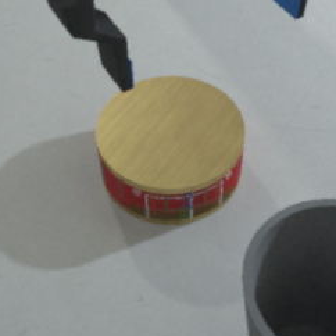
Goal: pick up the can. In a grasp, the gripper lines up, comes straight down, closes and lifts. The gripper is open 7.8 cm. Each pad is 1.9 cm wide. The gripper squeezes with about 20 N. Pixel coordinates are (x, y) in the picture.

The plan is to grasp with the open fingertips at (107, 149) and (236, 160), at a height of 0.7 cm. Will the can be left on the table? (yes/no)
yes
